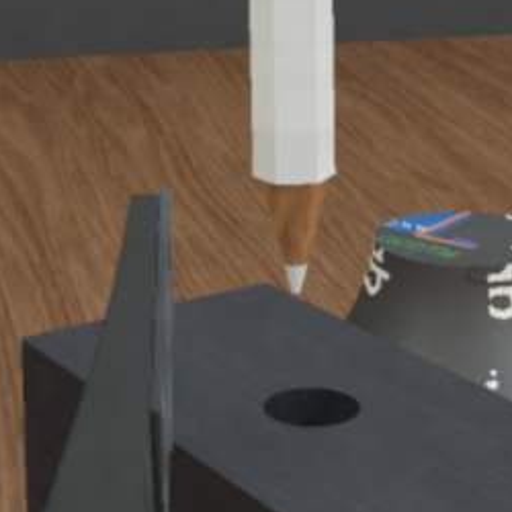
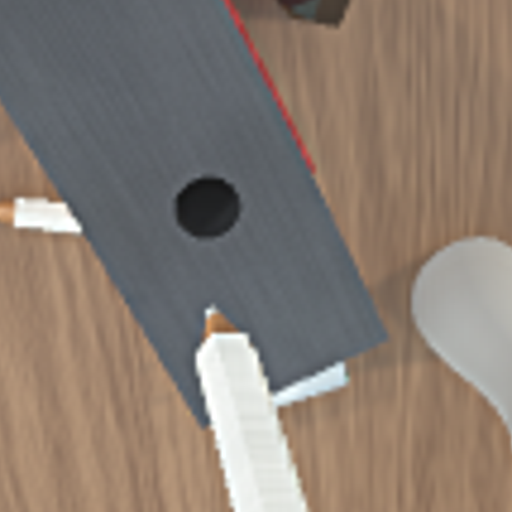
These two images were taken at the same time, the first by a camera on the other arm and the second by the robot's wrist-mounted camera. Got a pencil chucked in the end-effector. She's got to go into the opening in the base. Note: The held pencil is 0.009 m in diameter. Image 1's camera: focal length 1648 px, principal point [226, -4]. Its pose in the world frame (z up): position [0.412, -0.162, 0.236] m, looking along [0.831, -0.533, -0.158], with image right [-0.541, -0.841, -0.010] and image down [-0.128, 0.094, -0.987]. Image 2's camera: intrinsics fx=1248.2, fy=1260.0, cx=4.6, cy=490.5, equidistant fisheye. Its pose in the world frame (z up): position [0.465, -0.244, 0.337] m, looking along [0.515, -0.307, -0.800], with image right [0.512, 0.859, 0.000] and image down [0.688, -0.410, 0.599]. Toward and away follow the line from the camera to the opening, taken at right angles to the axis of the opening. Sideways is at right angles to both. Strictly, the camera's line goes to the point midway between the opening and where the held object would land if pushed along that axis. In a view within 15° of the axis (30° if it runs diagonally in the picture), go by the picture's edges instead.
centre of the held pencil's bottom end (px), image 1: [295, 291]
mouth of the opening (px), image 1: [311, 406]
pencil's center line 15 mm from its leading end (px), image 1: [293, 160]
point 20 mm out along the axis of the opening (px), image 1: [311, 222]
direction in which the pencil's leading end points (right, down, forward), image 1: [0.02, 0.99, 0.14]
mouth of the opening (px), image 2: [207, 208]
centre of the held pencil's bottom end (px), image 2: [212, 309]
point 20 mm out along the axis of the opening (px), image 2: [227, 268]
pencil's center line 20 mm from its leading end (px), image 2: [234, 382]
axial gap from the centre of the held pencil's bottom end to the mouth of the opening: 0.81 cm
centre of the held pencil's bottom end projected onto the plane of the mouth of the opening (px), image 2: [204, 284]
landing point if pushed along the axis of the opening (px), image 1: [296, 360]

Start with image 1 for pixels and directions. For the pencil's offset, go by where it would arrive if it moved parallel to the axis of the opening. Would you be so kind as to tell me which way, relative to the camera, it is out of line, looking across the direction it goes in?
Away from the camera

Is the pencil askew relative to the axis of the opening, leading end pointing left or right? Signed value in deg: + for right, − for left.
1

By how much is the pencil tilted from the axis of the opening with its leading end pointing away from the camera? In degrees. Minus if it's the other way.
-1

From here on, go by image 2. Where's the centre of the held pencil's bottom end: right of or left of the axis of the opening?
left

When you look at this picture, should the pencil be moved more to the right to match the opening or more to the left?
right
